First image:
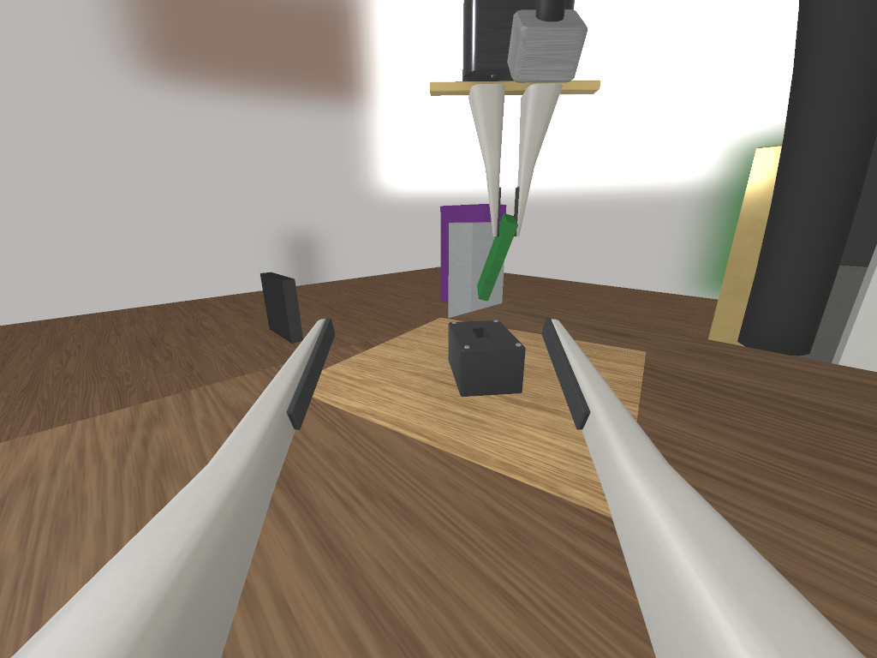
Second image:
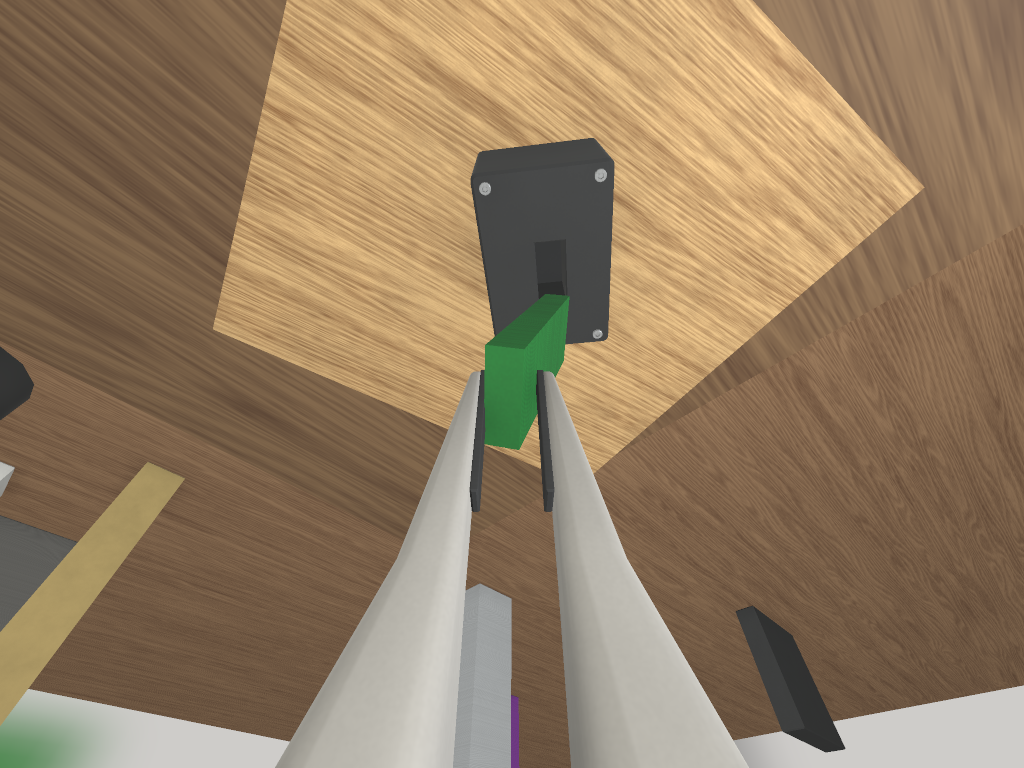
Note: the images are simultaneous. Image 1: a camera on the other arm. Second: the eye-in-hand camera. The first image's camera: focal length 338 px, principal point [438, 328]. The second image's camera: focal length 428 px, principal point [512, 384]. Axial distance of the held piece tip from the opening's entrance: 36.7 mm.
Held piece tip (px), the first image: [482, 293]
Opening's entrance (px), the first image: [480, 332]
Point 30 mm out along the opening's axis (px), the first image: [481, 301]
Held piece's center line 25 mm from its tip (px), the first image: [491, 269]
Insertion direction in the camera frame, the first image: [0.01, 0.95, 0.31]
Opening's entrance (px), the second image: [551, 274]
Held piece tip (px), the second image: [554, 328]
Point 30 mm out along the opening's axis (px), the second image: [556, 307]
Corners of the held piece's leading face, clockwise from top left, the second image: [545, 293], [569, 295], [563, 360], [541, 358]
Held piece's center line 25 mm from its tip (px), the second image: [542, 345]
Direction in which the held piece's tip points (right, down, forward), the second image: [0.26, -0.35, 0.90]
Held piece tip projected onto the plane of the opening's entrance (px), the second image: [548, 285]
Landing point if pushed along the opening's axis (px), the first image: [481, 330]
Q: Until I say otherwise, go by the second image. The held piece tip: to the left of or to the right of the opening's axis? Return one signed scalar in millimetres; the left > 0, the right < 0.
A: +1.9
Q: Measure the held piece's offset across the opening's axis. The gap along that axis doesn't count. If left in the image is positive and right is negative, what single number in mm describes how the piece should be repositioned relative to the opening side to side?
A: -1.9 mm
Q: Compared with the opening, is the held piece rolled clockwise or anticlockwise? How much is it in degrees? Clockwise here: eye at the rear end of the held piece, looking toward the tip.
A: Clockwise, 6 degrees
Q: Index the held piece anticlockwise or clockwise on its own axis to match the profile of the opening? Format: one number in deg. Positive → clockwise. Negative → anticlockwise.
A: -6
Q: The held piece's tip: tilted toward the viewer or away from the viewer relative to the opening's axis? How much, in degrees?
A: Away, 20 degrees
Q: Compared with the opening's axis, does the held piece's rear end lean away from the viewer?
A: No
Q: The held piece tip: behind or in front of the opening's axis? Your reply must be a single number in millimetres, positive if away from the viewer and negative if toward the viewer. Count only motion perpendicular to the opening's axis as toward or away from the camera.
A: +4.9
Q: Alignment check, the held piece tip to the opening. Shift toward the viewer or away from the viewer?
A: Toward
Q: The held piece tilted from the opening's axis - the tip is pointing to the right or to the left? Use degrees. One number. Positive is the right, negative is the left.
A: +11
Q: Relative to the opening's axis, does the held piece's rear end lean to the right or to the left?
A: Left
